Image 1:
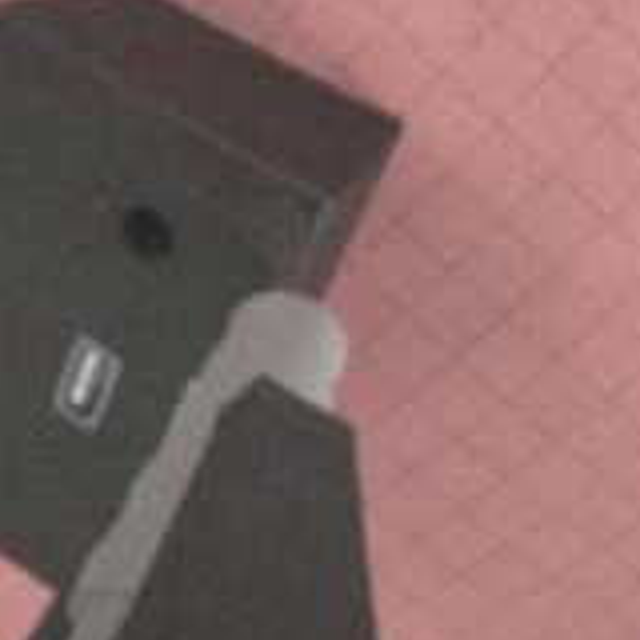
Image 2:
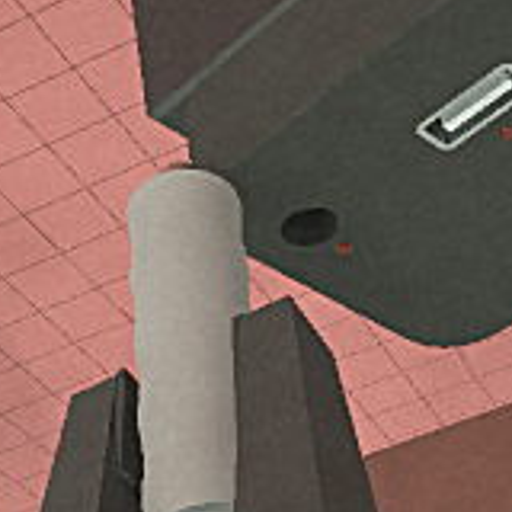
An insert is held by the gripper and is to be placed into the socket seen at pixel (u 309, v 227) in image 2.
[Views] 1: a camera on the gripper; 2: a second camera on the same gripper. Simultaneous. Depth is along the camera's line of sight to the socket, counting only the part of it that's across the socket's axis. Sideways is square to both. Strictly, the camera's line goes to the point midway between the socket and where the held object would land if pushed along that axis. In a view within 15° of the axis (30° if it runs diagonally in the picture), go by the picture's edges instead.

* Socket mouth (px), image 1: [146, 234]
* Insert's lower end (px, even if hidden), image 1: [299, 316]
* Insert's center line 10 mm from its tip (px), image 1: [278, 362]
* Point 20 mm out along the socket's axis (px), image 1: [59, 291]
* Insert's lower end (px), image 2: [181, 179]
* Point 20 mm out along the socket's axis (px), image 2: [337, 359]
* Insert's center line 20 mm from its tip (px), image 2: [192, 304]
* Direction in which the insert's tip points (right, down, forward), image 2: [-0.10, -0.72, 0.69]
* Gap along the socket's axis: 2 mm
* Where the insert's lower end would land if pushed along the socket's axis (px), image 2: [179, 167]
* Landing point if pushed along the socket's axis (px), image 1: [304, 309]
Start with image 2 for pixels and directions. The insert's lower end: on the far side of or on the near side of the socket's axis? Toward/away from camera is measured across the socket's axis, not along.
Near side
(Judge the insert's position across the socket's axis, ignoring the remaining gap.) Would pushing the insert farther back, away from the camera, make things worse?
No
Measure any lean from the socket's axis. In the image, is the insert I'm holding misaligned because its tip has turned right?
Yes
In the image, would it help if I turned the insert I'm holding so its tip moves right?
No
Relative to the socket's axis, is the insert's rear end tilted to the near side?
Yes
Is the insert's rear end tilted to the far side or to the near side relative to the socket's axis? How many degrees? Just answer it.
Near side, 8 degrees
